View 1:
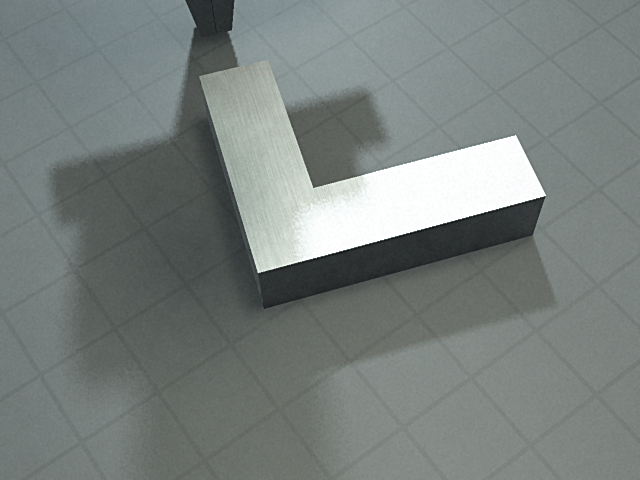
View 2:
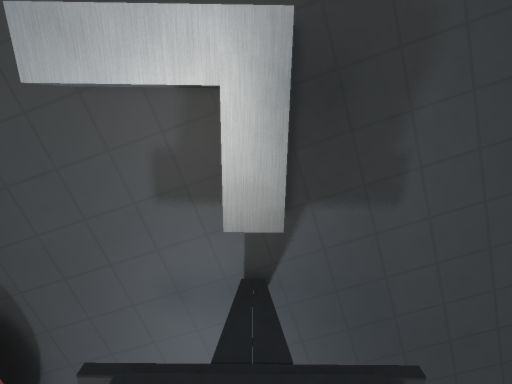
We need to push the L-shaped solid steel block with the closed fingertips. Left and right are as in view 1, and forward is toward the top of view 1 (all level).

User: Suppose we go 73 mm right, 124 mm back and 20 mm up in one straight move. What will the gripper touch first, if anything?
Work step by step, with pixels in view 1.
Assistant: Path of the gripper's tip: [212, 20] to [397, 245]
Height above the table: 5 mm to 26 mm
After 40 mm, a finger hits the L-shaped solid steel block at [235, 68].
Answer: The L-shaped solid steel block
